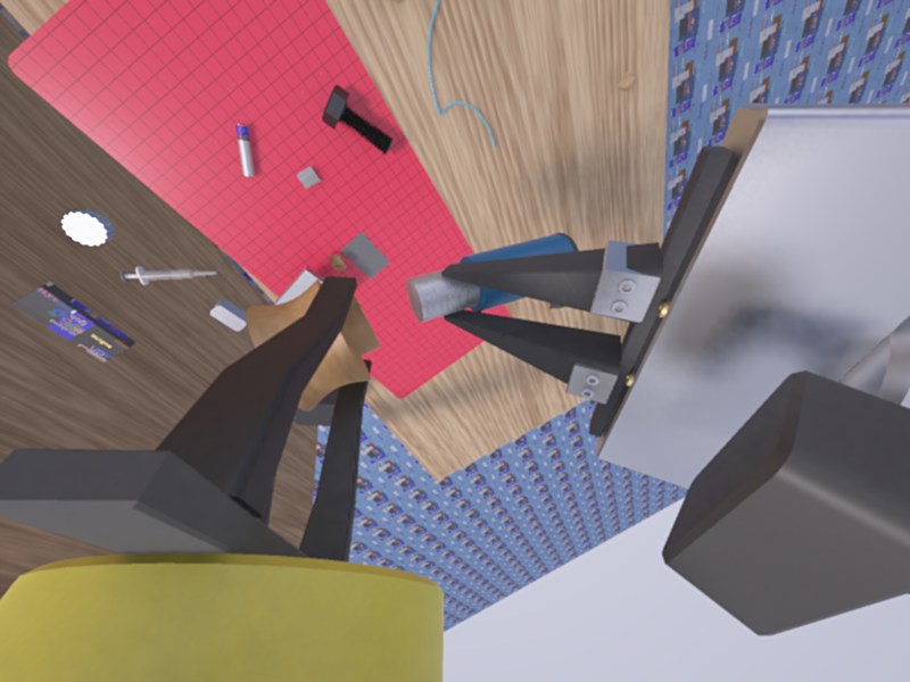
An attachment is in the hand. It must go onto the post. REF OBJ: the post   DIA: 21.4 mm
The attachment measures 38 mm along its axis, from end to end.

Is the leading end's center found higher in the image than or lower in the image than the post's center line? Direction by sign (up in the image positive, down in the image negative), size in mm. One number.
-2.8
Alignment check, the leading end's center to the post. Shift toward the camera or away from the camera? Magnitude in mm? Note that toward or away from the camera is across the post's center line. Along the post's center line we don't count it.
Hard to tell from this view: somewhere between 3.0 mm toward and 7.0 mm away. A closer look or another angle would help.
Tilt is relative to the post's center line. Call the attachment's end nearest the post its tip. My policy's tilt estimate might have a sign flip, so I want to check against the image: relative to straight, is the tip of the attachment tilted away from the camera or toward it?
The tip is tilted toward the camera.
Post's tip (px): [414, 300]
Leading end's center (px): [368, 320]
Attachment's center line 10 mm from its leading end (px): [346, 330]
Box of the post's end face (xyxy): [406, 278, 423, 322]
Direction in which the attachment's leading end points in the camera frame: [0.87, -0.45, 0.22]
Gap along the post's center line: 23.4 mm
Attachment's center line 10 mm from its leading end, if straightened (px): [345, 327]
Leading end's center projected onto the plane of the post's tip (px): [417, 306]
